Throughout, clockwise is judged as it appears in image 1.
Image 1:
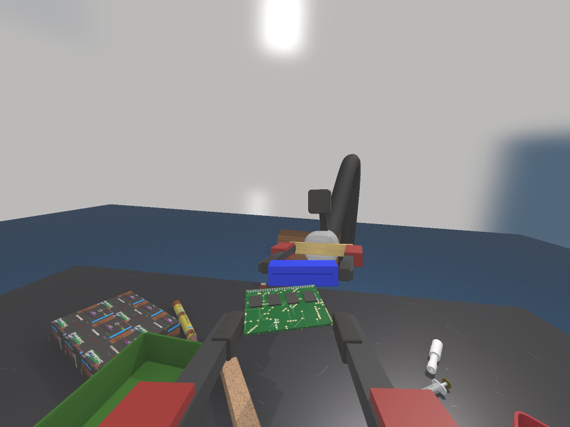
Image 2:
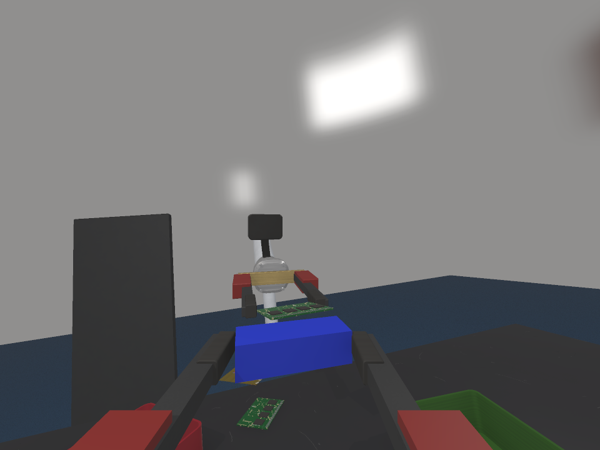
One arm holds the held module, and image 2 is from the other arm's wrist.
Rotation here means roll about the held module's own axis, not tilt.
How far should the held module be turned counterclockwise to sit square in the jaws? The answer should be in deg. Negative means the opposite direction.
1
